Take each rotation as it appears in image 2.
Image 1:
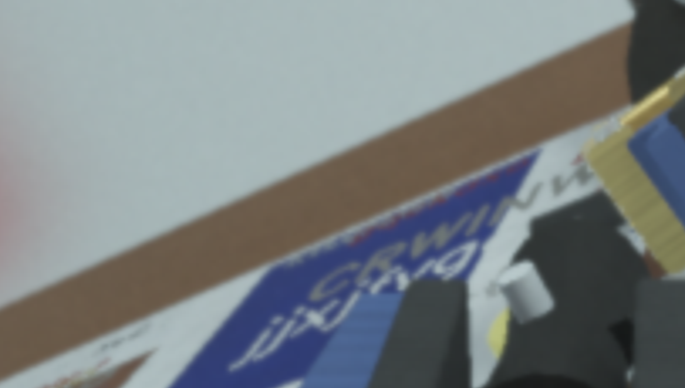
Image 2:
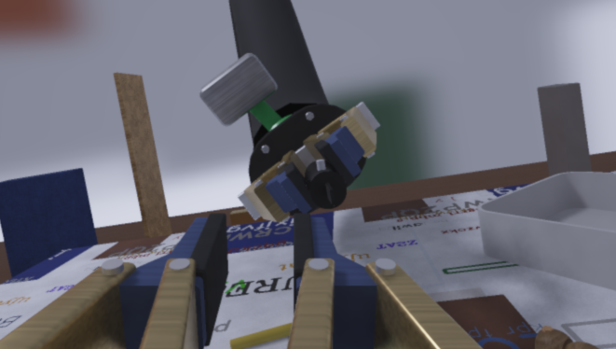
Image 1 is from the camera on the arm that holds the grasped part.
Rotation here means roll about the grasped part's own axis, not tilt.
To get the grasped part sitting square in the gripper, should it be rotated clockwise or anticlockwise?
anticlockwise
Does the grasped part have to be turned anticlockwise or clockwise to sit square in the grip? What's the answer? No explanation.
anticlockwise
